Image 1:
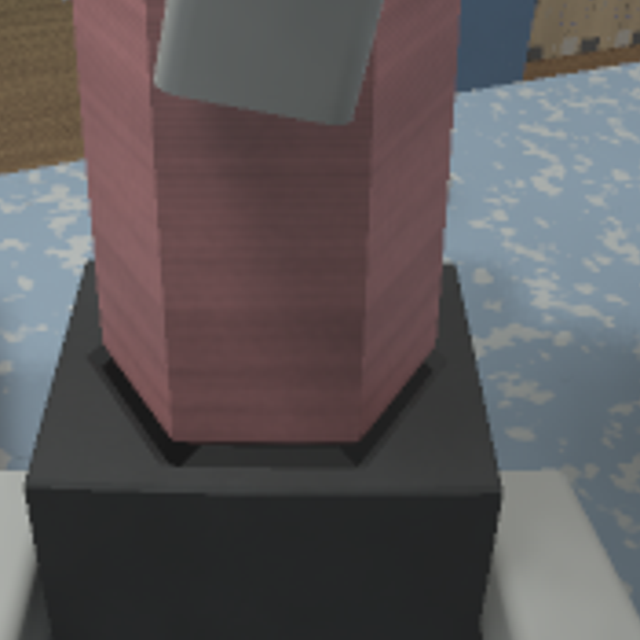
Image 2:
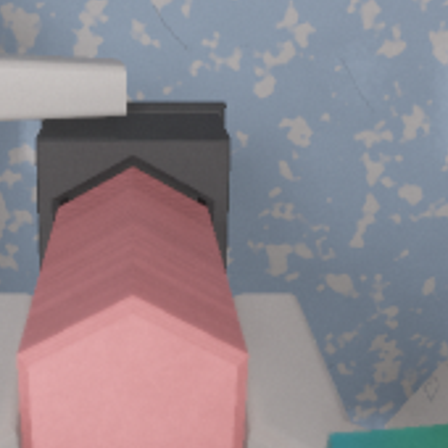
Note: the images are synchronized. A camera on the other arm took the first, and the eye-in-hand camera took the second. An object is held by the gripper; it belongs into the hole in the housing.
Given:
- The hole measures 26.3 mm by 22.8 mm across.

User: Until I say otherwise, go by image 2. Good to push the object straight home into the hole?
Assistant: Yes. It's lined up and straight, so guide it straight in.
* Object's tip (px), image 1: [268, 358]
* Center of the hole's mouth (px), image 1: [266, 360]
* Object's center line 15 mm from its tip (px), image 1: [267, 189]
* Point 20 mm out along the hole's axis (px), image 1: [266, 128]
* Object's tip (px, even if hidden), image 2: [132, 245]
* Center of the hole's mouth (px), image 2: [132, 244]
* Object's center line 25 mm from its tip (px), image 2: [132, 313]
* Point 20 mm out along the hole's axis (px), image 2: [132, 296]
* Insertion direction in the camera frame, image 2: [-0.01, -0.18, 0.98]
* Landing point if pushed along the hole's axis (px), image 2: [132, 245]
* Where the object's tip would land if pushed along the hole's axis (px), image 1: [268, 360]
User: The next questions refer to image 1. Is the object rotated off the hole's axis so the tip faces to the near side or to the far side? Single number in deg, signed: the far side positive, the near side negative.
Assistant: 0.0
